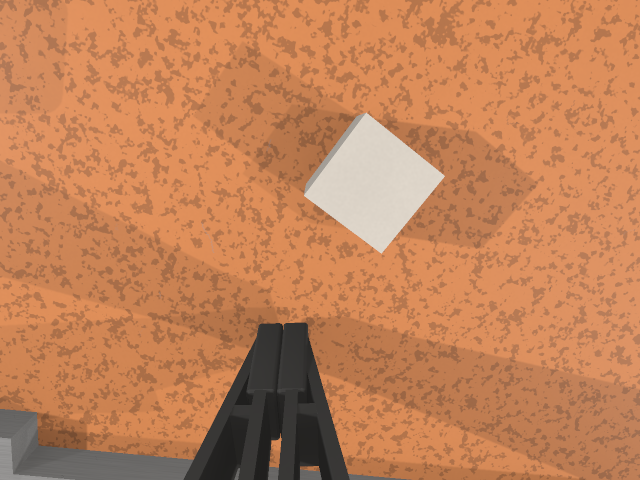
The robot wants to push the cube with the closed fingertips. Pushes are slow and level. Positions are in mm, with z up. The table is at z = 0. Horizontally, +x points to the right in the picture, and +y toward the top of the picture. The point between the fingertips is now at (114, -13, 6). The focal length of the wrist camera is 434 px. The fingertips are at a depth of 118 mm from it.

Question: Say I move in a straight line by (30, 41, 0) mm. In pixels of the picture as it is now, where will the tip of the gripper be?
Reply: (401, 195)

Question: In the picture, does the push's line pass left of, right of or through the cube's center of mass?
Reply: Right of it

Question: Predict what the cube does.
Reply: It slides, and turns counterclockwise by about 60° (seen from above).
